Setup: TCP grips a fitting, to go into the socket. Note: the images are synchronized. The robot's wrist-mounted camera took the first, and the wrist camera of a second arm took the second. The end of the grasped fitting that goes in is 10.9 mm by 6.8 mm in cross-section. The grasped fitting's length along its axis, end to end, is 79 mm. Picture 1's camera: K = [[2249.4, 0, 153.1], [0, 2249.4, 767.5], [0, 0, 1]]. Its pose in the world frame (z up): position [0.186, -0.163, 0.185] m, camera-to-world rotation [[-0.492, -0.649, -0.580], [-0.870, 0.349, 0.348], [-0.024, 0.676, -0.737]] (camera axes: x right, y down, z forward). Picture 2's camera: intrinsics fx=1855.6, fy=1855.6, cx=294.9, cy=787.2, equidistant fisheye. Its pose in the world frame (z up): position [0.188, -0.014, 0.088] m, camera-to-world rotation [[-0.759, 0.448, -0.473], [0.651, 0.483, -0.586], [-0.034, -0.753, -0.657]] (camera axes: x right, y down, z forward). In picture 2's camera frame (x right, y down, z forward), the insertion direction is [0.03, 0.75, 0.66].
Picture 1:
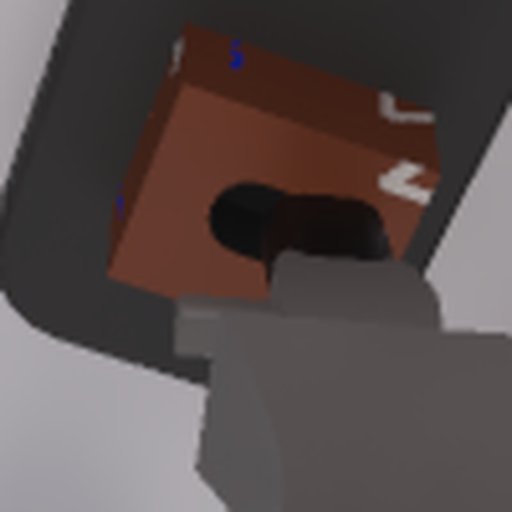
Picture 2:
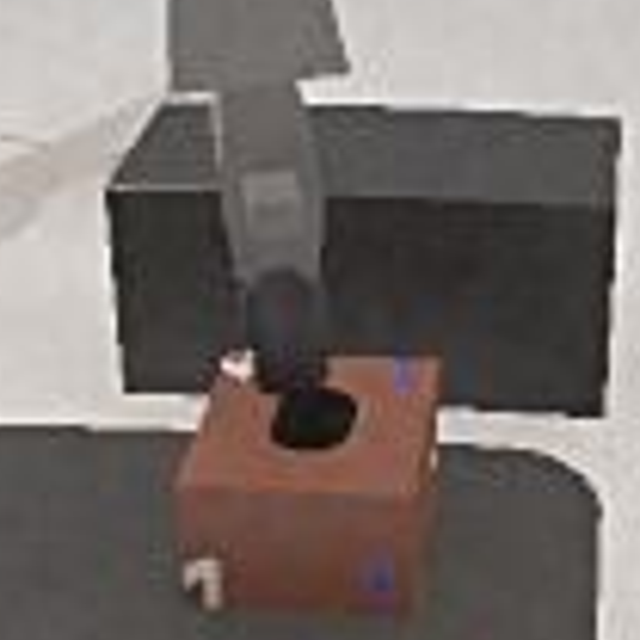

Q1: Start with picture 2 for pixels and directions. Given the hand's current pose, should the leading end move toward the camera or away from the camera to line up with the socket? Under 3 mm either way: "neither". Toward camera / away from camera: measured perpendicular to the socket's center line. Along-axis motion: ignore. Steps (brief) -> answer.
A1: Picture 2: leading end at [289, 371], socket at [314, 418]
Picture 1: leading end at [321, 230], socket at [271, 226]
Let g be the gap along the axis, d the offset away from picture 2's camera, and s the offset to the right in picture 2
s ≈ -1.9 mm
In picture 2 it looks 4.3 mm out along the axis: 0.87 g + 0.5 d = 4.3
In picture 1 it looks 4.3 mm across the axis (right is positive): 0.97 d - 0.24 s = 4.3
Solving: g = 2.7 mm, d = 4.0 mm
Final answer: toward

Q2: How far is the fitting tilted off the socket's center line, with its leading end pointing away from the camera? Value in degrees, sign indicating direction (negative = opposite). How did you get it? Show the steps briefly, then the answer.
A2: If it were straight, the fitting would be seen about 62° from end-on
It's seen about 66° from end-on
Its back end leans 66 - 62 = 4° away from the camera, so its leading end points toward the camera
Final answer: -4

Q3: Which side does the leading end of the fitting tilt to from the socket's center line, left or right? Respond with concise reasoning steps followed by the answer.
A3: Leading end at [289, 371]
30 mm back along its center line: [251, 39]
If it were straight, that would be at [276, 44]
The difference has a component of 25.1 px left
At about 12.56 px/mm, that's 25.1 / 12.56 = 2.0 mm
Its back end leans asin(2.0 / 30) = 4° that way, so its leading end points right
Final answer: right

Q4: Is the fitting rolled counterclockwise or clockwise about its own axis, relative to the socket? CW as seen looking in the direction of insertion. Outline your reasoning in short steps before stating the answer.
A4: Across its leading end, its midline runs from [253, 375] to [326, 366]
Matched to the socket, that would run from [253, 372] to [326, 370]
So it's rolled about 13° counterclockwise
Final answer: counterclockwise
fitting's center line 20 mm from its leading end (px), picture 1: [350, 344]
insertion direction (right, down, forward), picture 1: [0.02, -0.68, 0.74]
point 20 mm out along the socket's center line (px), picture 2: [306, 206]
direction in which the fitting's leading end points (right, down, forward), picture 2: [0.10, 0.79, 0.60]
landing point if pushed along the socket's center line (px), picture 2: [290, 397]
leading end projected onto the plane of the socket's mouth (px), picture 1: [320, 214]
